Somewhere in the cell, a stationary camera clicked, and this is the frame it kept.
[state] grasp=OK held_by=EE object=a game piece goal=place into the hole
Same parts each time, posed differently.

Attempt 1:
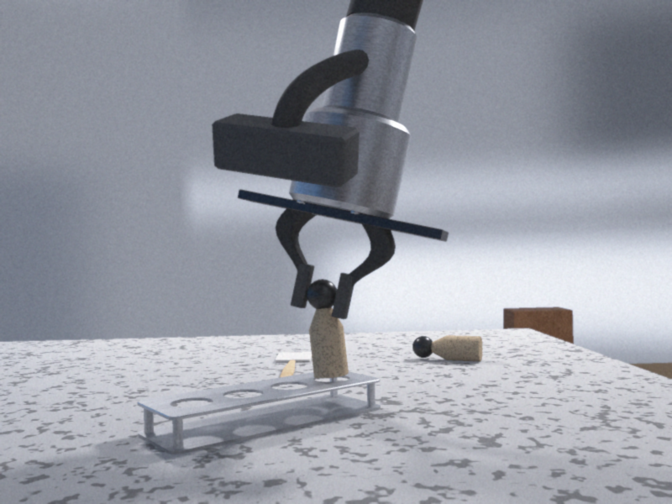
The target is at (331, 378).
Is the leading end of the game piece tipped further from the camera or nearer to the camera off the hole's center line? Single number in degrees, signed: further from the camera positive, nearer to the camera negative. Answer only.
-2

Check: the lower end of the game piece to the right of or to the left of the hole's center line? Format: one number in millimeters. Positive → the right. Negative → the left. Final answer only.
-0.1

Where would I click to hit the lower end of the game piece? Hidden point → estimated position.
(331, 375)

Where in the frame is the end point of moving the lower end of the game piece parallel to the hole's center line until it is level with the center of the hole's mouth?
(331, 378)

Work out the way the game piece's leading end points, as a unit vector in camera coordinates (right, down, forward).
[0.11, 0.99, -0.02]

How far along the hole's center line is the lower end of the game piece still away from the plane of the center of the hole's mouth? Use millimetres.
1.9 mm

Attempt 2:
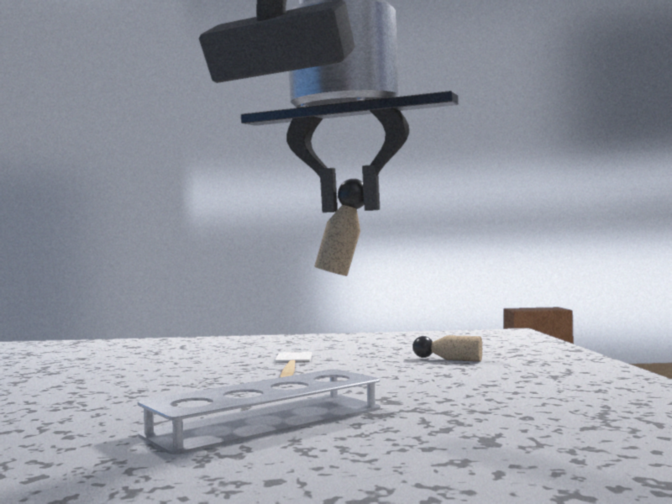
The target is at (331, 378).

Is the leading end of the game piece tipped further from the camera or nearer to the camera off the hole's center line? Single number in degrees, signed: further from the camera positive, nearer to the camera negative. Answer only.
+1

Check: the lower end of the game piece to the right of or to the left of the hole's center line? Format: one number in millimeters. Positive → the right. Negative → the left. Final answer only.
+0.9

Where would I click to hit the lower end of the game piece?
(330, 271)

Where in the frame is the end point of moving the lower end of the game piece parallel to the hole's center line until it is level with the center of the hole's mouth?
(333, 377)

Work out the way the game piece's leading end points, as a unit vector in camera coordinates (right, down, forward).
[-0.28, 0.96, 0.02]

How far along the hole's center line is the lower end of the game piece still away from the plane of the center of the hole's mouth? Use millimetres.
64.9 mm

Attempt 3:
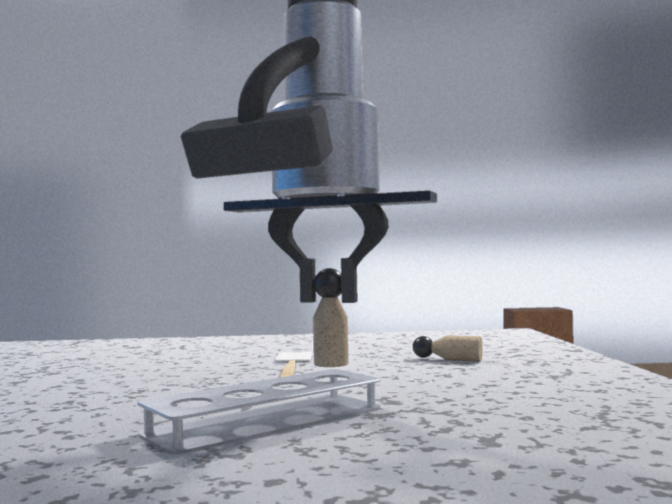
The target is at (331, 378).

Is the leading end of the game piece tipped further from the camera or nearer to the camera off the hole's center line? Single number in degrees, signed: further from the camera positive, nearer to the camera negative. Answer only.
0

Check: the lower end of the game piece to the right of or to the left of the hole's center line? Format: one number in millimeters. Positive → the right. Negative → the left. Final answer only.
0.0

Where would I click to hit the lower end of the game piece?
(331, 364)

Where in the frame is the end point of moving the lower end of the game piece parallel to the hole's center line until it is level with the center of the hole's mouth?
(331, 378)

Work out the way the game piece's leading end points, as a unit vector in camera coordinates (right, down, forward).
[0.02, 1.00, 0.01]

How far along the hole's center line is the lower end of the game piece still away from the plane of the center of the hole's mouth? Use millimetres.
8.4 mm

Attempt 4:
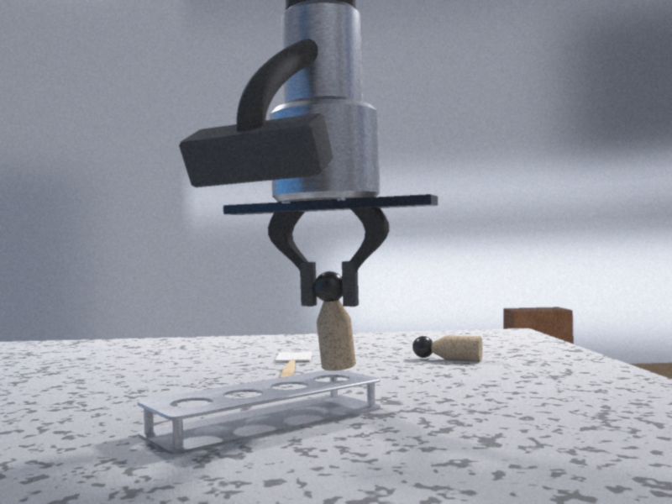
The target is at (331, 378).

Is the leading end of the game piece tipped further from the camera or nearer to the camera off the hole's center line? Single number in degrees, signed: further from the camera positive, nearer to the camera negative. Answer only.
+5

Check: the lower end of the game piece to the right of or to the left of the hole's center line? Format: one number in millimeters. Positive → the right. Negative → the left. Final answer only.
+4.6

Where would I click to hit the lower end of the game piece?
(338, 366)

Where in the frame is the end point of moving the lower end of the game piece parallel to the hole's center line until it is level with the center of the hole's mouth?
(339, 377)

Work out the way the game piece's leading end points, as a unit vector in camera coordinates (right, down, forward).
[0.11, 0.99, 0.10]

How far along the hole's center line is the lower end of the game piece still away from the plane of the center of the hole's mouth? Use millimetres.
6.9 mm

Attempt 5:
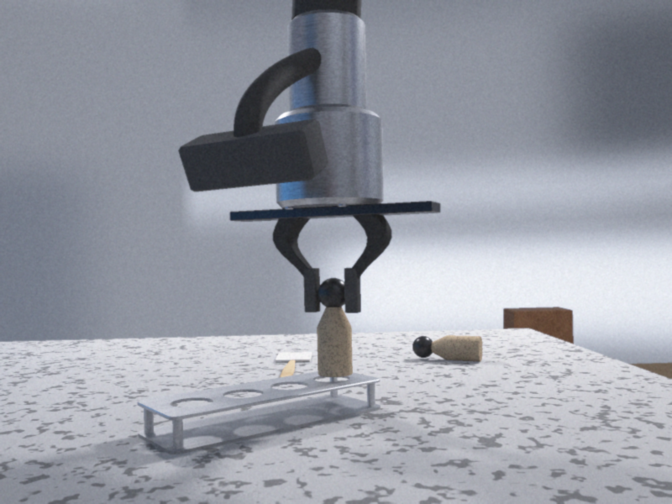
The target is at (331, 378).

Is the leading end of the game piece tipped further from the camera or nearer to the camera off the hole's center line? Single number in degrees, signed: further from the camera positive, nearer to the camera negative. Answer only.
0

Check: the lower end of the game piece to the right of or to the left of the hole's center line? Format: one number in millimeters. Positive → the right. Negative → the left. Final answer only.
+2.3

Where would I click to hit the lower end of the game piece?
(335, 374)

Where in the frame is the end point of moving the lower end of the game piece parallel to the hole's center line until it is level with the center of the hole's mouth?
(335, 377)

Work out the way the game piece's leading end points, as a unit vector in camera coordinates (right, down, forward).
[0.02, 1.00, 0.01]

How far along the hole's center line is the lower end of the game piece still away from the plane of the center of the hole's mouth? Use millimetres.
2.3 mm

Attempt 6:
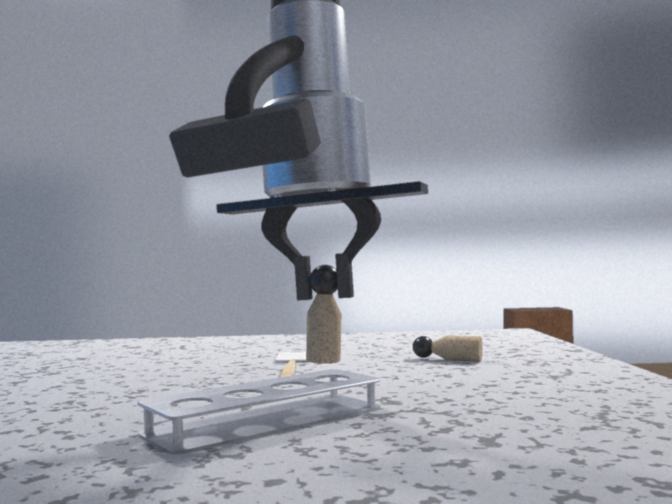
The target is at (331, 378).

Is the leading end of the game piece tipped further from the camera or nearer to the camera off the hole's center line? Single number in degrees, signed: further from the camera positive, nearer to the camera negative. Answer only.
+1

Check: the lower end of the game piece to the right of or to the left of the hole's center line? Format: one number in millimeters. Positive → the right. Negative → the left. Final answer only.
-4.9

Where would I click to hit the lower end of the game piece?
(323, 360)

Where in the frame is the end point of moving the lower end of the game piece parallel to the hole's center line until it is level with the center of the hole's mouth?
(323, 377)

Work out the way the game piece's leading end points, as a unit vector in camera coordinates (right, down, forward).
[-0.02, 1.00, 0.03]

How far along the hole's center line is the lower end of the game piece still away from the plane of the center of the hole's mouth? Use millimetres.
10.5 mm

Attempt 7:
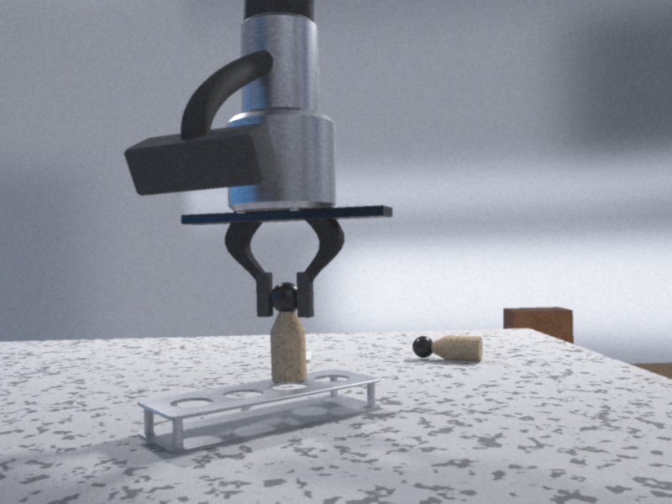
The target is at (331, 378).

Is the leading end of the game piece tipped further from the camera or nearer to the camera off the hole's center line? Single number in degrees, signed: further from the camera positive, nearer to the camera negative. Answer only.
-2

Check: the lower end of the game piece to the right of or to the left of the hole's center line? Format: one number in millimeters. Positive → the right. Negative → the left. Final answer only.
-25.6

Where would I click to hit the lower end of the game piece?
(289, 379)

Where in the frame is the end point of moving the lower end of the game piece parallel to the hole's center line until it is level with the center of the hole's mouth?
(289, 380)

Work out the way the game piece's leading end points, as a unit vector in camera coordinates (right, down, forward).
[0.04, 1.00, -0.02]

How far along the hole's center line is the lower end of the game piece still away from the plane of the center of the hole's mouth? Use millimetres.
0.5 mm

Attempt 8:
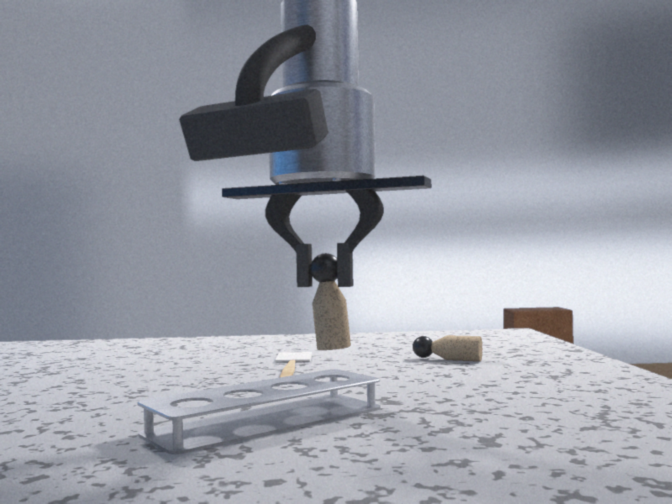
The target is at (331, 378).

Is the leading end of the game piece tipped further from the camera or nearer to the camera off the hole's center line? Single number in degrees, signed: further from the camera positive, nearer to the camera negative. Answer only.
-2

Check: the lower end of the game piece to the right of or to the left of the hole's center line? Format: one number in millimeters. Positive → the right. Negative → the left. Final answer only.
+1.9

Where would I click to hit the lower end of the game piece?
(334, 347)

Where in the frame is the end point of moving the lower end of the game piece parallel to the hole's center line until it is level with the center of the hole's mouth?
(334, 376)

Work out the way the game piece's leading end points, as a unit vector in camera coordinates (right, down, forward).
[0.10, 0.99, -0.02]

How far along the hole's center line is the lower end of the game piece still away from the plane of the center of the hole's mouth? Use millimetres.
17.7 mm
